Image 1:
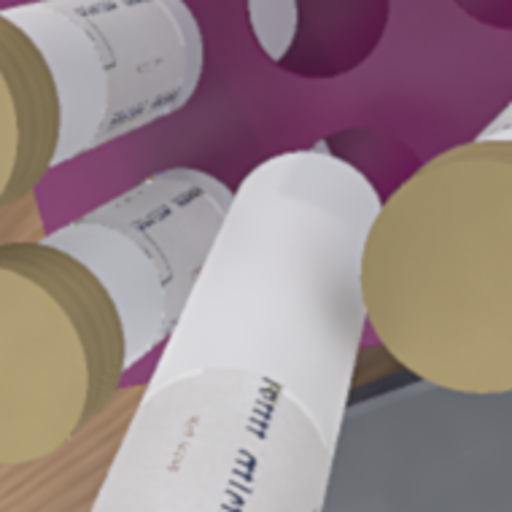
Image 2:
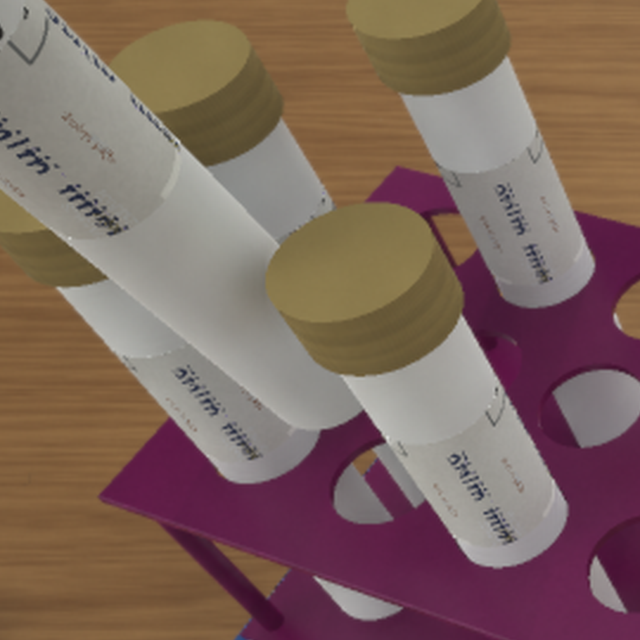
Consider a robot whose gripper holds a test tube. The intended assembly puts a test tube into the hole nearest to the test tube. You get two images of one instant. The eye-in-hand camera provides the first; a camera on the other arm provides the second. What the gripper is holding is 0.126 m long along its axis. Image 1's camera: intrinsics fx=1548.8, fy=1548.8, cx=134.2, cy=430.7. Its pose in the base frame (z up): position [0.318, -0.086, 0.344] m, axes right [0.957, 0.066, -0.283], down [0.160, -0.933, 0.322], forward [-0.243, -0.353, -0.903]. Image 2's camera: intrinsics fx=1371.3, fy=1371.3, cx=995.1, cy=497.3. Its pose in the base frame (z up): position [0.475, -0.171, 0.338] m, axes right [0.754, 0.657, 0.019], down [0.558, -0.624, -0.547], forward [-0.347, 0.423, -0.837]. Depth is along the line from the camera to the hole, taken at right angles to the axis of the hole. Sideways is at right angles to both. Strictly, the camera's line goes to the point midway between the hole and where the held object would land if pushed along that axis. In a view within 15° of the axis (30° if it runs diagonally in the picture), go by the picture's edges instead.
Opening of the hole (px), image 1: (361, 199)
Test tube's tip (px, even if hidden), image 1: (307, 222)
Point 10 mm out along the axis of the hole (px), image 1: (345, 213)
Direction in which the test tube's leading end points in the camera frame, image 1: [0.22, -0.50, 0.84]
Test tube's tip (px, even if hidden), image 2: (328, 380)
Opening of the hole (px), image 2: (385, 478)
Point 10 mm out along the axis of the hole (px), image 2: (363, 447)
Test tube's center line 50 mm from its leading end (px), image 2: (160, 225)
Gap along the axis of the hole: 26.9 mm
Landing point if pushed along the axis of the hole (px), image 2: (390, 467)
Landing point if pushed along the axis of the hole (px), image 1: (354, 184)
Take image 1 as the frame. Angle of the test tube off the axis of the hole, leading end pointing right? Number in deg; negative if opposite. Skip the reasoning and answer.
-7.8
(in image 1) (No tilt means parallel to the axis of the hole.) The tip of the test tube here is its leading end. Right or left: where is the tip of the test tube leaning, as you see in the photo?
left
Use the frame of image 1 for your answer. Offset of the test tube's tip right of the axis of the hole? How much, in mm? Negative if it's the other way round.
-1.2
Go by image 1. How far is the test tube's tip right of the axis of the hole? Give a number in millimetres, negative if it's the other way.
-1.2
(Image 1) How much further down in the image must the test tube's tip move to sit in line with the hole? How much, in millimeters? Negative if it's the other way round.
+2.3
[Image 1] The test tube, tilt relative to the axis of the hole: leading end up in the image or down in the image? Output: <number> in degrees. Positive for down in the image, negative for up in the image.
-9.5
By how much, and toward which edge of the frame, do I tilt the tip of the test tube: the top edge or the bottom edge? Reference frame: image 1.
9.5° toward the bottom edge
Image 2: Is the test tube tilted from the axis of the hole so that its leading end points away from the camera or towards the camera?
Away
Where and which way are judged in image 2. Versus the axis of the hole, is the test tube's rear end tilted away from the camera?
No
